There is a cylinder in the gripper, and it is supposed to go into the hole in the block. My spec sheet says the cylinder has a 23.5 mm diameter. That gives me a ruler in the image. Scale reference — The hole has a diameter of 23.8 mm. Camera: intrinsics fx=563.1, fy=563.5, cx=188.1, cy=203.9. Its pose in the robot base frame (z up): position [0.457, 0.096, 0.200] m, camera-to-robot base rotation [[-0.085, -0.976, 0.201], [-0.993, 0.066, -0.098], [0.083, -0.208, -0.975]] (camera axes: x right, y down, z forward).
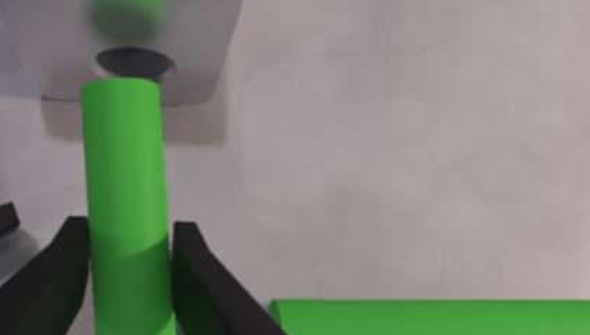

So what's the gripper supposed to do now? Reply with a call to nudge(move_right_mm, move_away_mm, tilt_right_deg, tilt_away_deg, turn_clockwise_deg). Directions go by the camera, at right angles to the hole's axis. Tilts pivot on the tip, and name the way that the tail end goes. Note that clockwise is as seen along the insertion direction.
nudge(4.2, 7.1, -6, -7, 0)

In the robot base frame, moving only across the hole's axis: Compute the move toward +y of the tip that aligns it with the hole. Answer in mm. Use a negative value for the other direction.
-4

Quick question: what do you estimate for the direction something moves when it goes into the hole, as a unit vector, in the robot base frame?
[1.00, -0.10, 0.00]

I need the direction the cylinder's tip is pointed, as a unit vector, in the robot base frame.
[0.99, 0.00, 0.13]

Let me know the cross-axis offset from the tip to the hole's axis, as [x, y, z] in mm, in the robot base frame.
[-0.4, -3.8, -7.2]

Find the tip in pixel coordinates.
(119, 89)

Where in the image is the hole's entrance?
(133, 67)

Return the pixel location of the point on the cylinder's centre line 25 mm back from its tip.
(124, 171)

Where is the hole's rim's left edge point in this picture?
(96, 65)

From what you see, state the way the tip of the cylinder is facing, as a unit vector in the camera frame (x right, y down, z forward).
[-0.07, -0.99, 0.07]

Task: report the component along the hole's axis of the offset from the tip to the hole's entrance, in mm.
11 mm

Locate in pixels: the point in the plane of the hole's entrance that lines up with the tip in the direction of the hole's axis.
(120, 56)

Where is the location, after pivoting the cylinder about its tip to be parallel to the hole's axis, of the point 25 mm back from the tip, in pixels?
(116, 169)

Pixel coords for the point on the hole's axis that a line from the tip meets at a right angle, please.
(132, 99)
